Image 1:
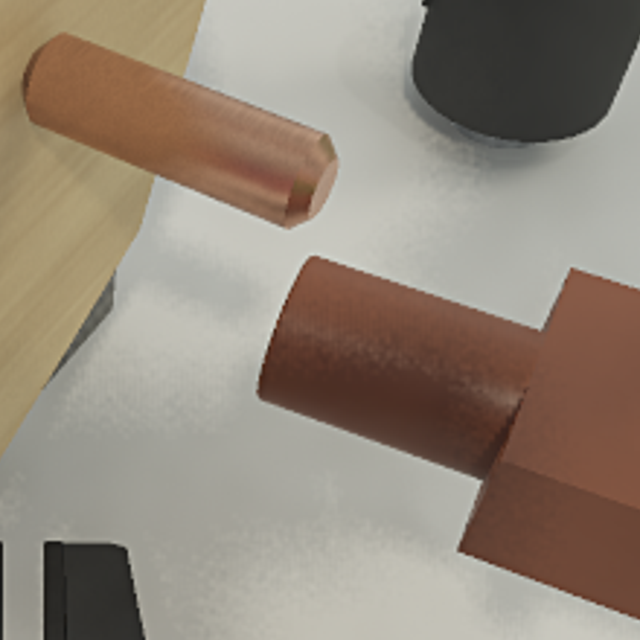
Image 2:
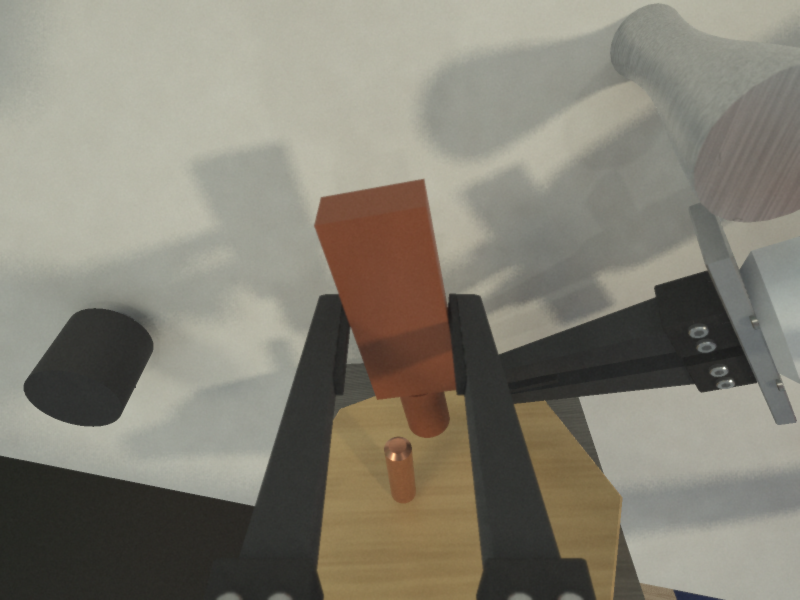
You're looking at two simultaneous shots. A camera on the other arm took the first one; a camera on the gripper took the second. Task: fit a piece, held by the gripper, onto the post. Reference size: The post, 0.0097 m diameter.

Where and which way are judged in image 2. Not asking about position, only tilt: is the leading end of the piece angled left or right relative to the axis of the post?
right
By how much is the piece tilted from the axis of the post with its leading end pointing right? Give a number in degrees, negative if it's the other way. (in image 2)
7
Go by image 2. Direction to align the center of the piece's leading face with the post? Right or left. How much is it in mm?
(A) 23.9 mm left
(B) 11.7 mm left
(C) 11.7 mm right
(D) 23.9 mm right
B
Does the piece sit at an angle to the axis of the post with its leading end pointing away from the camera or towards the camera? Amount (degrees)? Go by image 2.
towards, 1°
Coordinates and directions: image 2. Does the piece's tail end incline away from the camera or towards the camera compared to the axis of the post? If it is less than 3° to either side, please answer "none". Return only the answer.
none
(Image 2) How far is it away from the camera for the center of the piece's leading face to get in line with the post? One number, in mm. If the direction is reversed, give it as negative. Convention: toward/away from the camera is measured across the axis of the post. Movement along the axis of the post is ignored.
-7.3
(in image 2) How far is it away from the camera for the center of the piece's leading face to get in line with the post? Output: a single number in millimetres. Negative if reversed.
-7.3
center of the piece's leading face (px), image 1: (284, 327)
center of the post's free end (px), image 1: (323, 189)
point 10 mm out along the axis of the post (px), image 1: (418, 227)
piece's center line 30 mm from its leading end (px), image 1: (589, 433)
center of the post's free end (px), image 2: (397, 445)
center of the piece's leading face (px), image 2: (429, 420)
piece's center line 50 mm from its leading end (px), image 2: (401, 317)
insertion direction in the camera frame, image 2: [0.07, 0.75, 0.66]
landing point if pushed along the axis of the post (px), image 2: (429, 424)
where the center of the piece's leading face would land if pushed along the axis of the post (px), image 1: (258, 316)
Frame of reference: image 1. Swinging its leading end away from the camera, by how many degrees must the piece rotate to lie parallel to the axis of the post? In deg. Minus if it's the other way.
6
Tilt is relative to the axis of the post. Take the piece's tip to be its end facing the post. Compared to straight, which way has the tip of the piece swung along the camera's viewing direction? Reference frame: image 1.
Toward the camera
